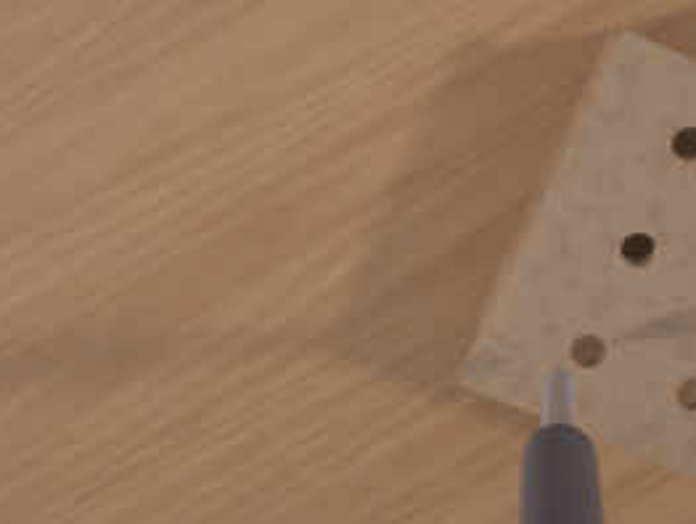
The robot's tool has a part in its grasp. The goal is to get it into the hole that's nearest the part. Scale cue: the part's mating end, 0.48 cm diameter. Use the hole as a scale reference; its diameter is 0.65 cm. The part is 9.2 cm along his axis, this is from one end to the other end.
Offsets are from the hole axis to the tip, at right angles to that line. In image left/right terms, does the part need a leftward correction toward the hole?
No
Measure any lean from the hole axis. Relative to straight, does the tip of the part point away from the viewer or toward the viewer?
away
